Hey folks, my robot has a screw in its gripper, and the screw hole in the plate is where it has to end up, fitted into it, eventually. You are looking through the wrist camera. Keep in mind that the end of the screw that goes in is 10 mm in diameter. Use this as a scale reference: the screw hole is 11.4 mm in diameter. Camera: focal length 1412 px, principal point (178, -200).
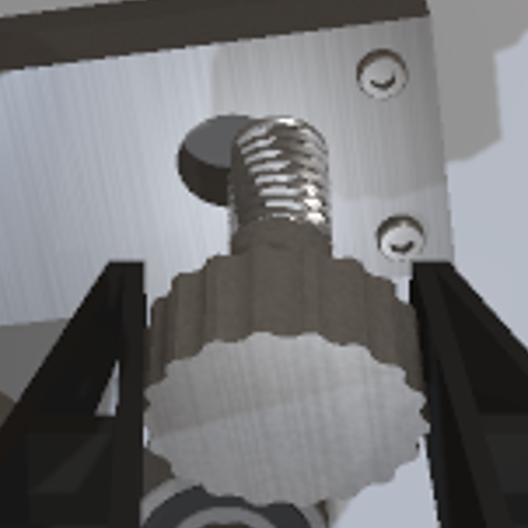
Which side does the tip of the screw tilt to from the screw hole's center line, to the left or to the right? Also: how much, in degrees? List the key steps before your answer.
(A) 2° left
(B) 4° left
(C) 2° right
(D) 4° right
Tip at (278, 148)
30 mm back along its center line: (283, 418)
If it were straight, that would be at (303, 363)
The difference has a component of 24.1 px to the left
At about 12.2 px/mm, that's 24.1 / 12.2 = 2.0 mm
Its back end leans asin(2.0 / 30) = 4° that way, so its tip points to the right
=> D

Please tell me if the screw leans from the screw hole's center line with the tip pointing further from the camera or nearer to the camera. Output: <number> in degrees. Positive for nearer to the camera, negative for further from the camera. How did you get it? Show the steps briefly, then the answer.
If it were straight, the screw would be seen about 35° from end-on
It's seen about 47° from end-on
Its back end leans 47 - 35 = 12° further from the camera, so its tip points nearer to the camera
=> +12

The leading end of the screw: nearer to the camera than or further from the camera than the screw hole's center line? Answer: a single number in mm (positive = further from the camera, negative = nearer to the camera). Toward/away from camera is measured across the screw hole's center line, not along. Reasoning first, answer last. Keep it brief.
Tip at (278, 148), screw hole at (231, 161)
Gap along the axis ≈ 2.3 mm
Pushed straight in, it lands at (277, 135)
Its miss has a component of 21.9 px nearer to the camera
Scale that way ≈ 8.27 px/mm
Offset = 21.9 / 8.27 = 2.6 mm
=> -2.6

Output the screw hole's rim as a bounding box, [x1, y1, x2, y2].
[176, 114, 286, 207]

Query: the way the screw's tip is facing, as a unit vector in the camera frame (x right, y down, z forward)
[0.05, -0.54, 0.84]

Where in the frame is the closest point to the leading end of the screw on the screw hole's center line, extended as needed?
(232, 174)

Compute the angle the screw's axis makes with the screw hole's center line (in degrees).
13°
